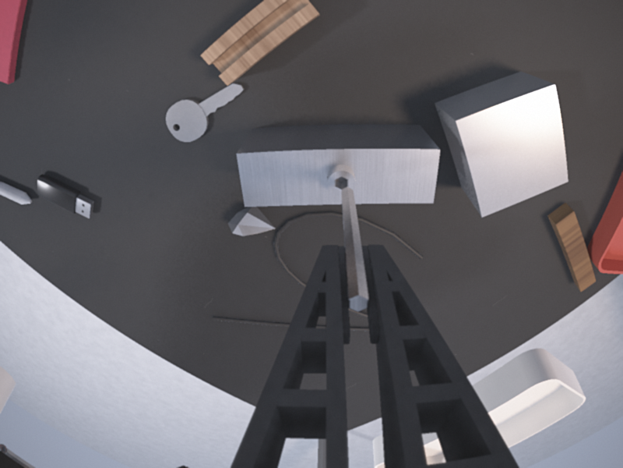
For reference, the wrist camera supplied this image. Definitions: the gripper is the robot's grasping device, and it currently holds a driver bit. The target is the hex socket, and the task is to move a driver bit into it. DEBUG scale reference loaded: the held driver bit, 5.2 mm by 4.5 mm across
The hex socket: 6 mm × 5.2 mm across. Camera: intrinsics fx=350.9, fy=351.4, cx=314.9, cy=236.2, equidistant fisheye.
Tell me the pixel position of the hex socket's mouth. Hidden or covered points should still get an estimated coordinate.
(341, 183)
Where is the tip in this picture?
(347, 192)
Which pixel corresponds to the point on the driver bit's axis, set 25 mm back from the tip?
(350, 224)
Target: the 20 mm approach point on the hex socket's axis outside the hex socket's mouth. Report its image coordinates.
(343, 208)
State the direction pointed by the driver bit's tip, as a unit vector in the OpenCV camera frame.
[0.04, -0.52, 0.86]
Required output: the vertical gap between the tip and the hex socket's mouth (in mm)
9.0
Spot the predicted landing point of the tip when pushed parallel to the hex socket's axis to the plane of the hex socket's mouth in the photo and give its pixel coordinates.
(346, 182)
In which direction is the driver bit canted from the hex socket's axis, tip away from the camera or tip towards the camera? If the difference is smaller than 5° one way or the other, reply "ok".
ok
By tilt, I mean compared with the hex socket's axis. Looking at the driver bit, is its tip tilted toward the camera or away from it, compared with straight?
away
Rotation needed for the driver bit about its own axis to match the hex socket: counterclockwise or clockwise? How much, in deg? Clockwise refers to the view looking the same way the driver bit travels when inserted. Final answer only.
1.3° counterclockwise
